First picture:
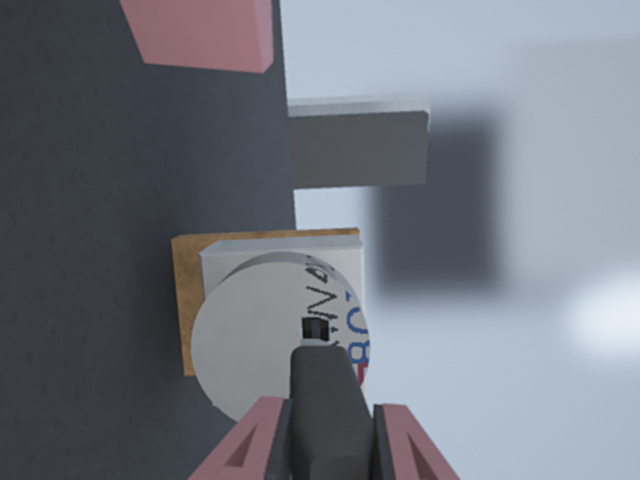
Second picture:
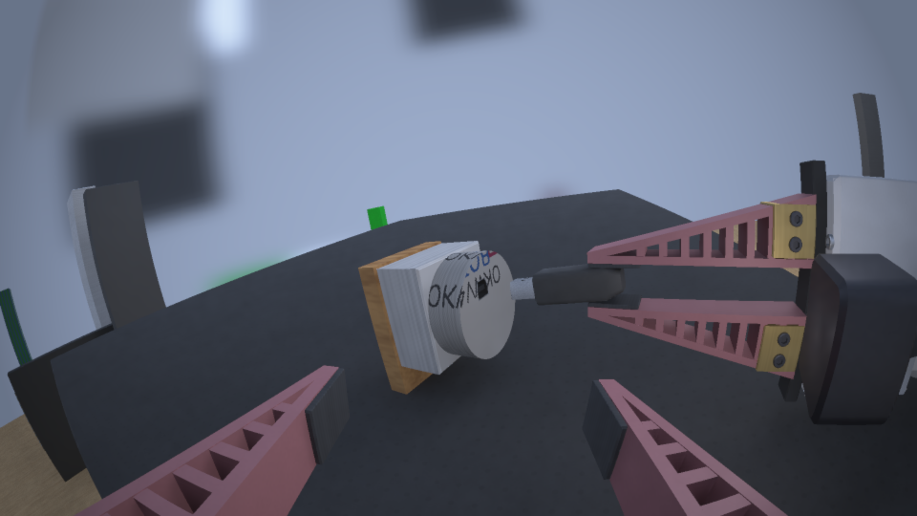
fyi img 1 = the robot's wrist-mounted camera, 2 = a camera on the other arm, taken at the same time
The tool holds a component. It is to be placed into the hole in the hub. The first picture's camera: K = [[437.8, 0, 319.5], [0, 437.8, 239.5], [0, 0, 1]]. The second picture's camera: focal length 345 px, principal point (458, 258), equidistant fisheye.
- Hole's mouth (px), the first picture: (315, 331)
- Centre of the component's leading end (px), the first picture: (314, 354)
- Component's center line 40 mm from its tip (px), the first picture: (333, 459)
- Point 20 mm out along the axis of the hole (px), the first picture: (314, 361)
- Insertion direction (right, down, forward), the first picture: [0.00, -0.15, 0.99]
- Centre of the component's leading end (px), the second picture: (514, 288)
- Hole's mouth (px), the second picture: (482, 288)
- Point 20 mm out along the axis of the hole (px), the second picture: (523, 289)
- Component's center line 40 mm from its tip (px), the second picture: (607, 280)
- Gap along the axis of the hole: 15.7 mm
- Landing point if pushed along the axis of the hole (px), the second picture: (482, 288)
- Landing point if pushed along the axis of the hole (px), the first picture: (315, 331)

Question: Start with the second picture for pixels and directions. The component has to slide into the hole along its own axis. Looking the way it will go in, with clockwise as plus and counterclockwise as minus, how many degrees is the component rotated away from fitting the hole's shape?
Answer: +5°

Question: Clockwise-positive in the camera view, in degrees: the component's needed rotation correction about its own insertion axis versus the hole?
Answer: -5°

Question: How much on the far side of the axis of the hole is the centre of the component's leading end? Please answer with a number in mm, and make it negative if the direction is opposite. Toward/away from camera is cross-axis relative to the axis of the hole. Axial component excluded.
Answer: 0.0

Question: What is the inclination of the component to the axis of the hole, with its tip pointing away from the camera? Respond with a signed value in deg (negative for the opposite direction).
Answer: +2

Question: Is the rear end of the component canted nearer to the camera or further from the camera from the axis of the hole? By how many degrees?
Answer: Nearer, 2°

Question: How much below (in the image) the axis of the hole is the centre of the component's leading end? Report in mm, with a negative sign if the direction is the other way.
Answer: 0.0
